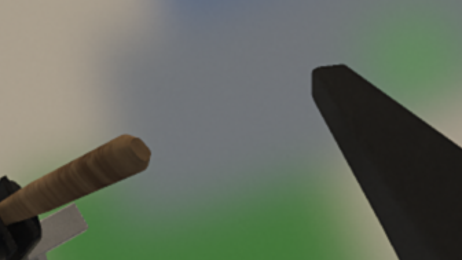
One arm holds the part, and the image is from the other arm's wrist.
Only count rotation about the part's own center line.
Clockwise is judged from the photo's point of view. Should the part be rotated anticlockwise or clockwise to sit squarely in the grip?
clockwise
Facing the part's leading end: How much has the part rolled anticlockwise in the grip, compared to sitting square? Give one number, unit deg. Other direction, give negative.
17
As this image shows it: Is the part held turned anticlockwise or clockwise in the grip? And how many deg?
anticlockwise, 17 degrees
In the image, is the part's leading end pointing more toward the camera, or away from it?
toward
